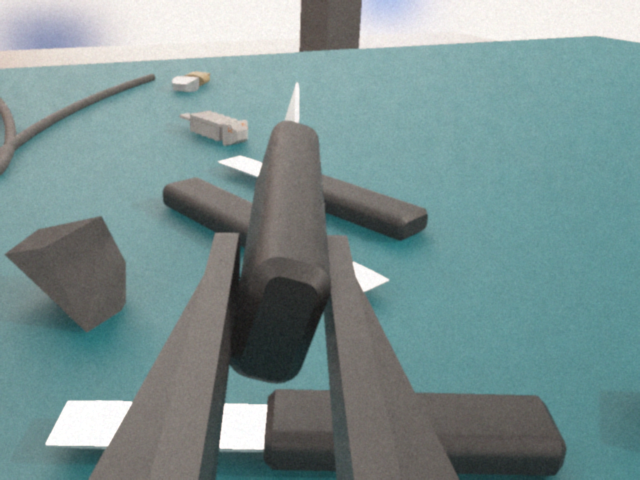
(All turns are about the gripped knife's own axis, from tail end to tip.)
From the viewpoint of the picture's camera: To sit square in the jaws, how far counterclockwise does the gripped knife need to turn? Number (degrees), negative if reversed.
16
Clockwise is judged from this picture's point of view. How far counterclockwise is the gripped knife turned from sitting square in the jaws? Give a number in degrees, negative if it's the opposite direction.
-16
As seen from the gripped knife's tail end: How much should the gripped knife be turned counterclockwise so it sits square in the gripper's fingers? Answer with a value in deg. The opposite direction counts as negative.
16
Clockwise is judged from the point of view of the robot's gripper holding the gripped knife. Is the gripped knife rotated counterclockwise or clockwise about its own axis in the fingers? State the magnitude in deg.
16° clockwise
